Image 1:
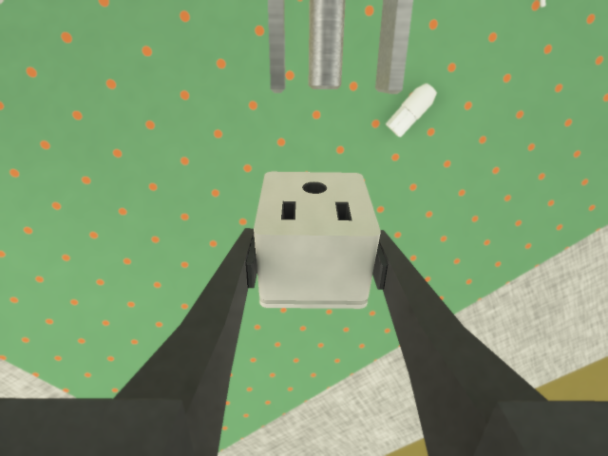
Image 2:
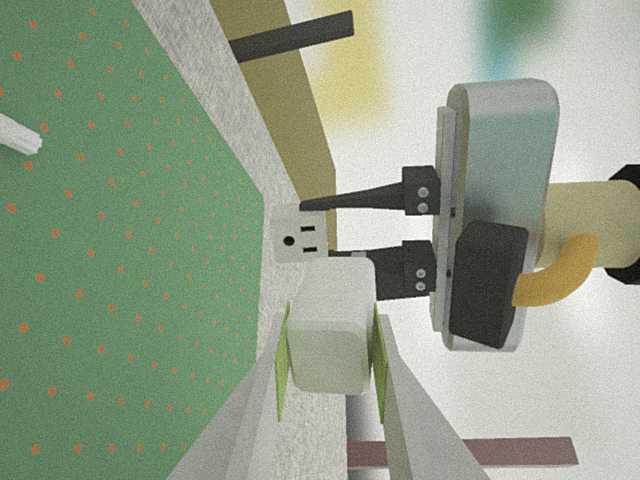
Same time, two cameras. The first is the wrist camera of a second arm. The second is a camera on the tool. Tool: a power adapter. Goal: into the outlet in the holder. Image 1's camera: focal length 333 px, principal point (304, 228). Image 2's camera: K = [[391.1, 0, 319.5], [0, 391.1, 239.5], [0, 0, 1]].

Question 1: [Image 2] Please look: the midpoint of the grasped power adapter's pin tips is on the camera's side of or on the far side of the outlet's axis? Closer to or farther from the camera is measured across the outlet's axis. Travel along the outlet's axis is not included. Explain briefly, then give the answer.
Image 2: tip at (349, 264), outlet at (299, 240)
Image 1: tip at (328, 90), outlet at (315, 199)
Let g be the gap along the axis, d the offset away from image 2's camera, and s the offset to the right in image 2
s ≈ 24.8 mm
In image 2 it looks 9.6 mm out along the axis: 0.43 g + 0.89 d - 0.12 s = 9.6
In image 1 it looks 14.2 mm out along the axis: 0.86 g - 0.51 s = 14.2
Solving: g = 31.2 mm, d = -1.0 mm
Final answer: Camera's side
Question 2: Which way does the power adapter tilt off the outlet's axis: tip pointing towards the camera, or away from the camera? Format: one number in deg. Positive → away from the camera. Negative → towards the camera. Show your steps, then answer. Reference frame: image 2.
Tip at (349, 264)
50 mm back along its center line: (332, 334)
If it were straight, that would be at (360, 332)
The difference has a component of 2.1 px away from the camera
At about 2.21 px/mm, that's 2.1 / 2.21 = 1.0 mm
Its back end leans asin(1.0 / 50) = 1° that way, so its tip points towards the camera
Final answer: -1
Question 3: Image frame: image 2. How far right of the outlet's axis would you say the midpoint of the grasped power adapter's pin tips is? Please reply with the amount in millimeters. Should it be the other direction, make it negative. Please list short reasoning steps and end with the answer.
Tip at (349, 264), outlet at (299, 240)
Gap along the axis ≈ 31.1 mm
Pushed straight in, it lands at (344, 236)
Its miss has a component of 45.3 px right
Scale that way ≈ 1.83 px/mm
Offset = 45.3 / 1.83 = 24.8 mm
Final answer: 24.8
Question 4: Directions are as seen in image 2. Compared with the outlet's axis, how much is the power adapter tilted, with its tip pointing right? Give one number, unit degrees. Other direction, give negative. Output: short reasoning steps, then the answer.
Tip at (349, 264)
50 mm back along its center line: (332, 334)
If it were straight, that would be at (360, 332)
The difference has a component of 26.9 px left
At about 2.78 px/mm, that's 26.9 / 2.78 = 9.7 mm
Its back end leans asin(9.7 / 50) = 11° that way, so its tip points right
Final answer: 11
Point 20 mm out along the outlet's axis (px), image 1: (319, 117)
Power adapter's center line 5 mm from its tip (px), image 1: (330, 47)
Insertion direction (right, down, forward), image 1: [-0.02, 0.81, 0.58]
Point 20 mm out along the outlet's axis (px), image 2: (298, 257)
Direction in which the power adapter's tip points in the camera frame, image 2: [0.18, -0.45, 0.88]
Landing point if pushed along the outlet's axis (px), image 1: (318, 268)
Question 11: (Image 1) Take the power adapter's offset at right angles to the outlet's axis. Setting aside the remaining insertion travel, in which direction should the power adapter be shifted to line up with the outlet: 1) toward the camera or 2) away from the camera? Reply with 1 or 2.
2
